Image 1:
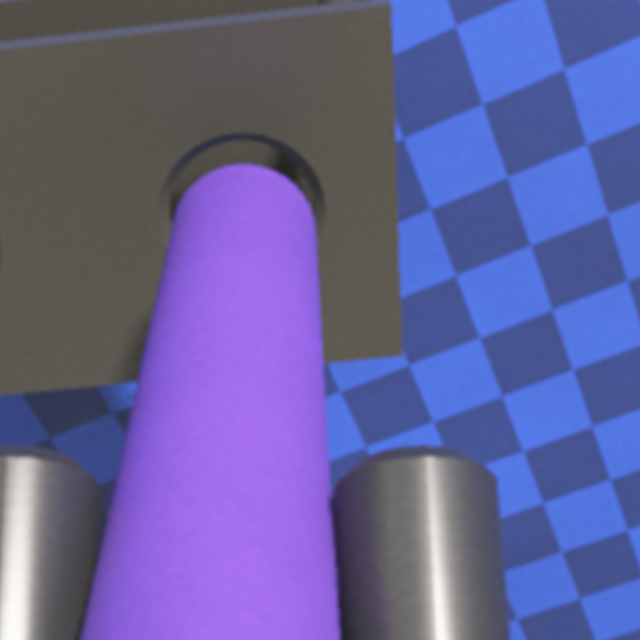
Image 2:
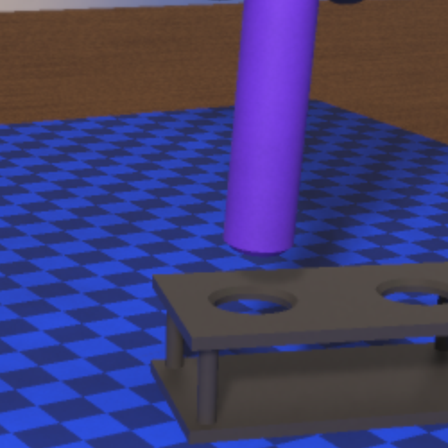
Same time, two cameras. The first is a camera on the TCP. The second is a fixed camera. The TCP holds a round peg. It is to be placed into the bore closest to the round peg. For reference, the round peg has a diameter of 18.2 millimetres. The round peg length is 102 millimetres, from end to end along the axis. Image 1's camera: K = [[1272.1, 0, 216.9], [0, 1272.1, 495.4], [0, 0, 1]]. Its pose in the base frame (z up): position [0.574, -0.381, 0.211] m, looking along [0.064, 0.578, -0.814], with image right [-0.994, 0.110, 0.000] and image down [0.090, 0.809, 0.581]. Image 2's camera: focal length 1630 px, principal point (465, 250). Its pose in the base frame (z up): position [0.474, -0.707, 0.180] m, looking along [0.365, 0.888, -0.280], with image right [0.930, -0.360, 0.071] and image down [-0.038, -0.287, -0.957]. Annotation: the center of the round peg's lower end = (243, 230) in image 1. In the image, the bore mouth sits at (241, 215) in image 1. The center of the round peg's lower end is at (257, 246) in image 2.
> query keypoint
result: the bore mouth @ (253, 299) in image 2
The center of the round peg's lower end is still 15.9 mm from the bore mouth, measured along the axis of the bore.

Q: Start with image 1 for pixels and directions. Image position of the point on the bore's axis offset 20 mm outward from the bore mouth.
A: (244, 278)
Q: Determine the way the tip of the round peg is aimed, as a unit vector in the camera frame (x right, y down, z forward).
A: [0.05, -0.52, 0.85]
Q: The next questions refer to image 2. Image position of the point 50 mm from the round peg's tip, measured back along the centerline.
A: (276, 58)
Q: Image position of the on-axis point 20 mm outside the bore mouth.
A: (255, 226)
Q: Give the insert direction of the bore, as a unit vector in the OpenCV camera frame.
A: [-0.07, 0.96, 0.28]
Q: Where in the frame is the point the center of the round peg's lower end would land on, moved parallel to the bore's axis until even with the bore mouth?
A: (255, 305)
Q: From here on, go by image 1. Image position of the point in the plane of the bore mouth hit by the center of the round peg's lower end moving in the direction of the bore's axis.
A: (242, 183)
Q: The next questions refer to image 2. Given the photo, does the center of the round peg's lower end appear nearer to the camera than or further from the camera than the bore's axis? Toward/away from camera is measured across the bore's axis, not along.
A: nearer
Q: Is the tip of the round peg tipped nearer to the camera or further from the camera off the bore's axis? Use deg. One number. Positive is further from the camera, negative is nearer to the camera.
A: +4
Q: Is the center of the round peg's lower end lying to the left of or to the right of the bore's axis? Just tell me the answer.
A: right
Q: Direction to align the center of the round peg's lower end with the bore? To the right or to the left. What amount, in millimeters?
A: left, 1 mm
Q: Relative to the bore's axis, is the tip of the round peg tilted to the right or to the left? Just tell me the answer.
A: left
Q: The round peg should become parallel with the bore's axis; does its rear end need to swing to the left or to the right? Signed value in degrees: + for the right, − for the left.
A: -3
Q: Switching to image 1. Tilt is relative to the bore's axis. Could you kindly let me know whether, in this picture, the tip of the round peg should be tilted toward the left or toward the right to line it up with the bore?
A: The tip should be tilted toward the left.
